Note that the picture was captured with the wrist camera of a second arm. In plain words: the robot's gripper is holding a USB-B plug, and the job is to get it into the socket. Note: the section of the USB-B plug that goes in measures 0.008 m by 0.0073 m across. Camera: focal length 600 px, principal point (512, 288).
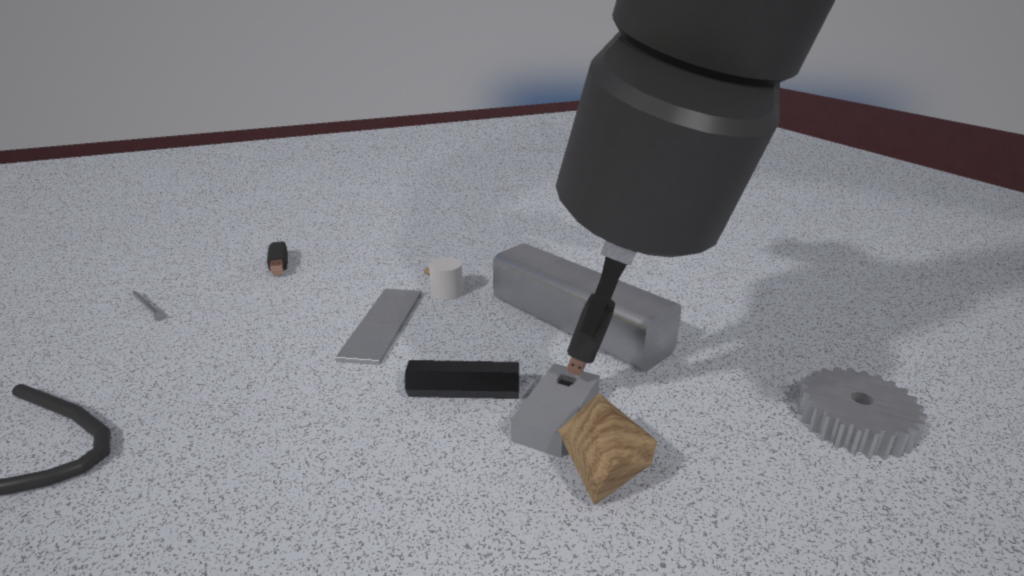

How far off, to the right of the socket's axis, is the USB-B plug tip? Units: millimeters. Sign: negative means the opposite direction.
4.2
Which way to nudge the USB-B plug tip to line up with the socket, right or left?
Left
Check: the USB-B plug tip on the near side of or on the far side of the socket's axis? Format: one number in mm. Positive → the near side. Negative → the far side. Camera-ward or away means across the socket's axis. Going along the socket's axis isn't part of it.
1.5
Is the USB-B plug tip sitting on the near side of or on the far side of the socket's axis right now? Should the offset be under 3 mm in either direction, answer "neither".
neither
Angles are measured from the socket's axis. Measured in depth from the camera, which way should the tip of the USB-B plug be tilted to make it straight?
Toward the camera
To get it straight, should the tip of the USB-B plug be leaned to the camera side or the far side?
Lean it 11° to the camera side.
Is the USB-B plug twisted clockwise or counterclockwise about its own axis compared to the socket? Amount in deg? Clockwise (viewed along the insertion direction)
7° counterclockwise
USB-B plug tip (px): (575, 369)
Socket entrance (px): (566, 380)
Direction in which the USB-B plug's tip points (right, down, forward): [-0.20, 0.75, 0.63]
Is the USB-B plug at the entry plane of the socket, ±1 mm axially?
No
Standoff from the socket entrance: 8.0 mm
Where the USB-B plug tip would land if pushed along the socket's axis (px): (574, 382)
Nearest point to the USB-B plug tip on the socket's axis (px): (566, 367)
